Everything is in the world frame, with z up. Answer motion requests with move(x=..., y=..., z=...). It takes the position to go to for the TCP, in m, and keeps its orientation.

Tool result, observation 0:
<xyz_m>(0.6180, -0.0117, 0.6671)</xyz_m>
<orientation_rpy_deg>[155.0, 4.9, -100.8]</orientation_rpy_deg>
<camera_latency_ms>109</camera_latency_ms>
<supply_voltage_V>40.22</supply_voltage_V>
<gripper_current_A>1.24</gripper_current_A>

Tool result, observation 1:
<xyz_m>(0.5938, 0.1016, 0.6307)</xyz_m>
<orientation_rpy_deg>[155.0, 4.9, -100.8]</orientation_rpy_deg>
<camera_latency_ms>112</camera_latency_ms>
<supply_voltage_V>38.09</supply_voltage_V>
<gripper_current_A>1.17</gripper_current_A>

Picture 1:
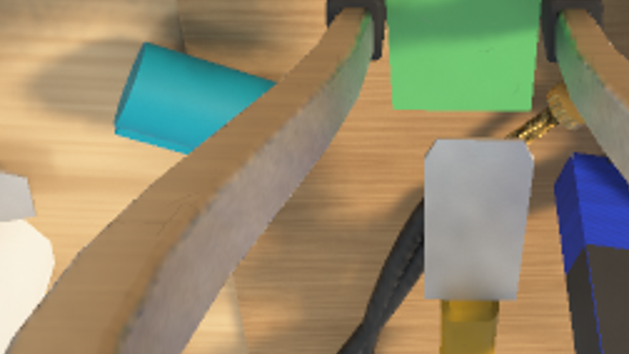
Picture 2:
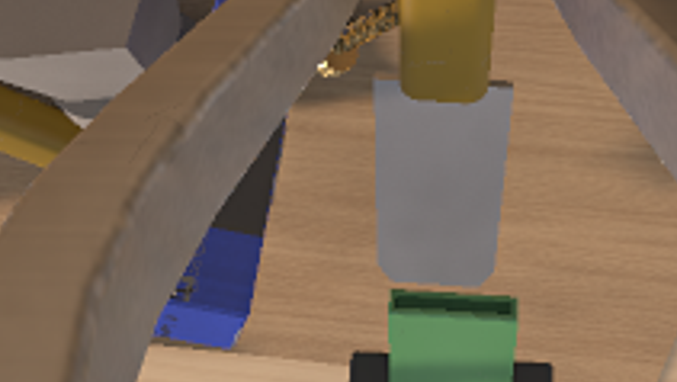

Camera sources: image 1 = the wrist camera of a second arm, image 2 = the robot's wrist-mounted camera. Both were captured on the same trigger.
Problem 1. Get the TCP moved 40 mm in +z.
move(x=0.5938, y=0.1016, z=0.6707)
